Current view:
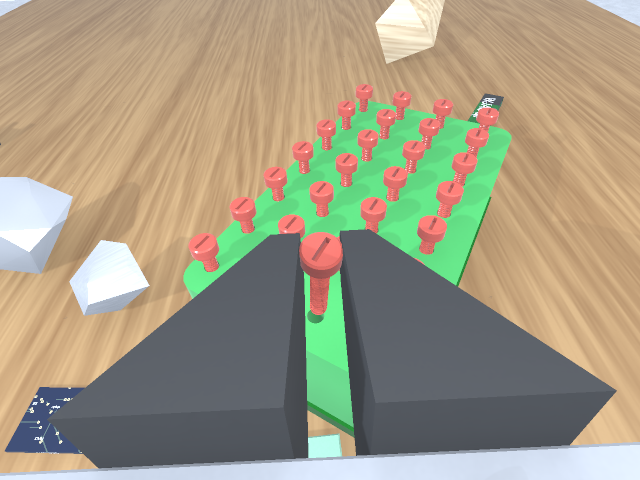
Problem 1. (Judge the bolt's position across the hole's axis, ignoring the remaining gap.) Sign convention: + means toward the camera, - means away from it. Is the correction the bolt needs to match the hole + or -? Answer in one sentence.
The correction is -.
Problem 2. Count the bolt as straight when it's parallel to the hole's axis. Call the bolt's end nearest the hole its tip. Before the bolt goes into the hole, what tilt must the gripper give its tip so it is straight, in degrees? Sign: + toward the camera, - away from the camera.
+11°
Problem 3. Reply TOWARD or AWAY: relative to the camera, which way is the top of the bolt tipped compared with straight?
TOWARD
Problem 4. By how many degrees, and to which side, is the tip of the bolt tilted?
3° to the left
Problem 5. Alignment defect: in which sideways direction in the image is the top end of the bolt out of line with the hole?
Right
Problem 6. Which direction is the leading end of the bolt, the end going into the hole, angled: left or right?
left
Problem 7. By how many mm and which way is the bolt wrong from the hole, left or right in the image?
1 mm right
